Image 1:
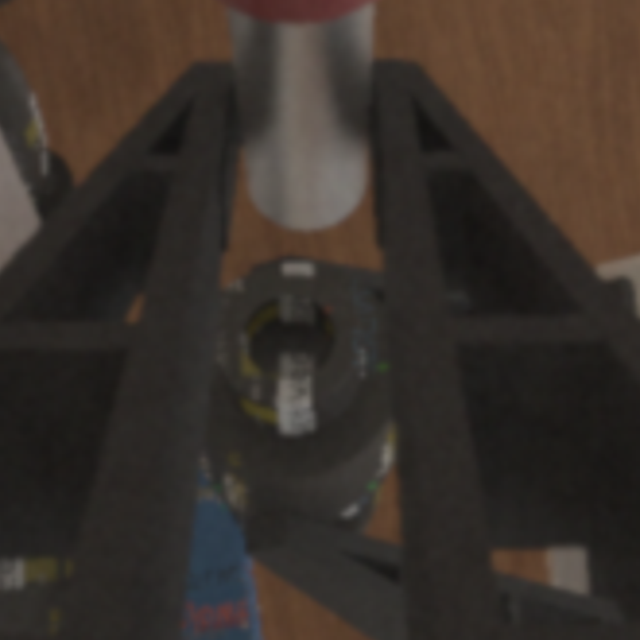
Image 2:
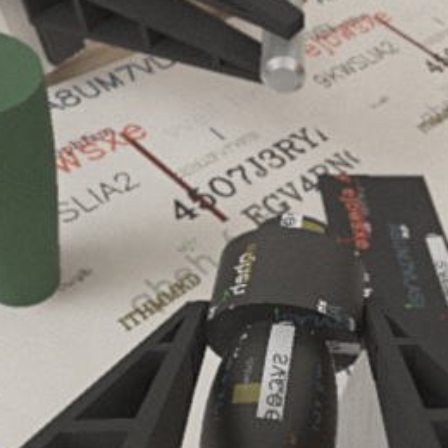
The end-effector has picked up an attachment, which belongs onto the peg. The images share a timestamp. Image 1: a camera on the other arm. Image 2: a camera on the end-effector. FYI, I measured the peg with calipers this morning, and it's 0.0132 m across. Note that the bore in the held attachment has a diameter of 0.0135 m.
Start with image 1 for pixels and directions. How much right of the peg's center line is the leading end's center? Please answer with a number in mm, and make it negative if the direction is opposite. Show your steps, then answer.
Leading end at (289, 337), peg at (306, 182)
Gap along the axis ≈ 56.8 mm
Pushed straight on, it lands at (276, 159)
Its miss has a component of 29.4 px left
Scale that way ≈ 8.99 px/mm
Offset = 29.4 / 8.99 = 3.3 mm
Final answer: -3.3
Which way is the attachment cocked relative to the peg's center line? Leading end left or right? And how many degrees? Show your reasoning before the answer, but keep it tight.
Leading end at (289, 337)
50 mm back along its center line: (302, 473)
If it were straight, that would be at (296, 437)
The difference has a component of 4.0 px right
At about 5.8 px/mm, that's 4.0 / 5.8 = 0.7 mm
Its tail end leans asin(0.7 / 50) = 1° that way, so its leading end points left
Final answer: 1 deg left
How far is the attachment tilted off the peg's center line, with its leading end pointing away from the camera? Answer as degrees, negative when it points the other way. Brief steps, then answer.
Leading end at (289, 337)
50 mm back along its center line: (302, 473)
If it were straight, that would be at (296, 437)
The difference has a component of 36.7 px towards the camera
At about 5.81 px/mm, that's 36.7 / 5.81 = 6.3 mm
Its tail end leans asin(6.3 / 50) = 7° that way, so its leading end points away from the camera
Final answer: 7
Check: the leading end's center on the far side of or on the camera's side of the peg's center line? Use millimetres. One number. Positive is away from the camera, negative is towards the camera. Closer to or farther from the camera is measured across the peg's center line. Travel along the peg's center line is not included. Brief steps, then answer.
Image 1: leading end at (289, 337), peg at (306, 182)
Image 2: leading end at (296, 241), peg at (283, 80)
Let g be the gap along the axis, d the offset away from image 1's camera, and s the offset to the right in image 1
s ≈ -3.3 mm
In image 1 it looks 22.1 mm out along the axis: 0.44 g - 0.9 d - 0.02 s = 22.1
In image 2 it looks 38.0 mm out along the axis: 0.62 g + 0.03 d - 0.78 s = 38.0
Solving: g = 57.0 mm, d = 3.4 mm
Final answer: 3.4
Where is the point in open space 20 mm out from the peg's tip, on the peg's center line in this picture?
(309, 254)
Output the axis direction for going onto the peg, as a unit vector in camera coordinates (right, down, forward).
[0.02, -0.53, -0.84]
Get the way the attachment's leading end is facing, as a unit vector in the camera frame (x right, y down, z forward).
[0.00, -0.64, -0.77]
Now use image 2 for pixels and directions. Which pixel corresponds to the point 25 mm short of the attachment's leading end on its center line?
(284, 327)
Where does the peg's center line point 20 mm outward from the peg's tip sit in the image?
(284, 128)
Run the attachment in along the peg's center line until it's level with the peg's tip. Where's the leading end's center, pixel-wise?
(293, 90)
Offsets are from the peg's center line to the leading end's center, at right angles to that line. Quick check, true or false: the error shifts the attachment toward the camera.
False
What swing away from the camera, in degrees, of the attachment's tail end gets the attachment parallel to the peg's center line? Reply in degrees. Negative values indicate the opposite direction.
1
